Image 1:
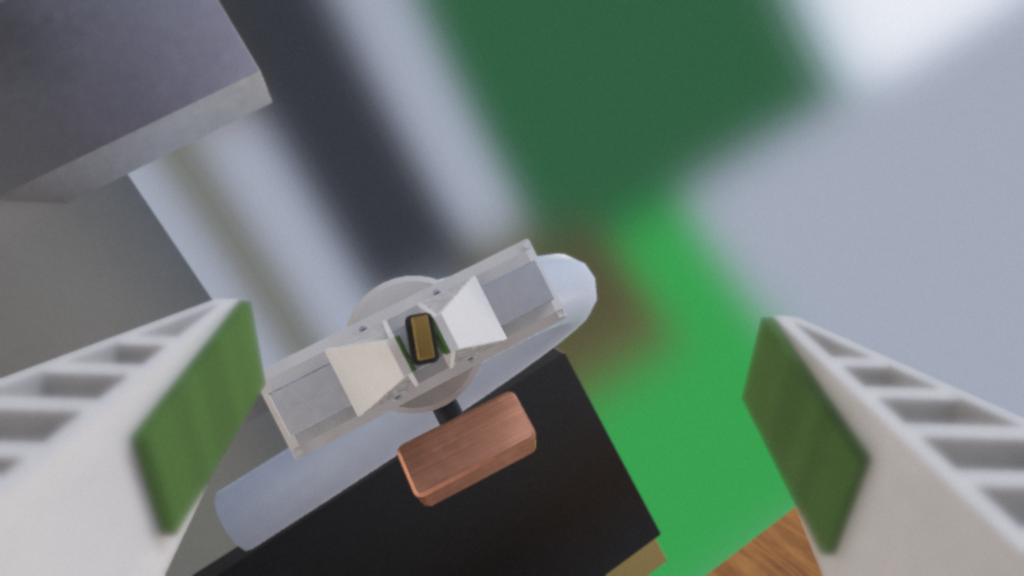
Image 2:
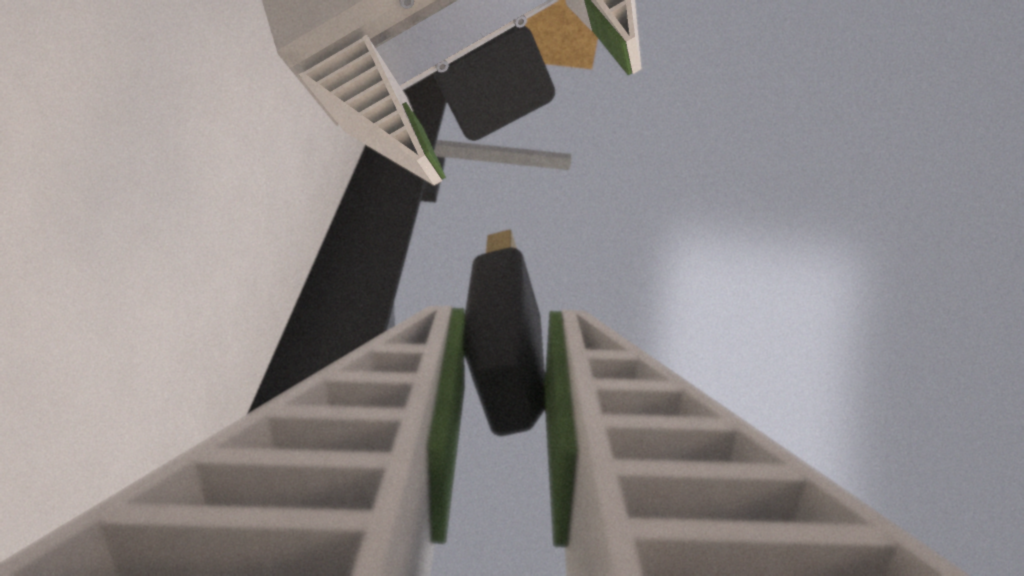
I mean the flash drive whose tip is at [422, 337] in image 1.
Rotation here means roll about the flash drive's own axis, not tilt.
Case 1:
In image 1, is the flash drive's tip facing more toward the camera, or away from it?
toward

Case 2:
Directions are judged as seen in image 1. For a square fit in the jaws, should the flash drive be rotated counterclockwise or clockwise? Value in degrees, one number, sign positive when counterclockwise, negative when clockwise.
17
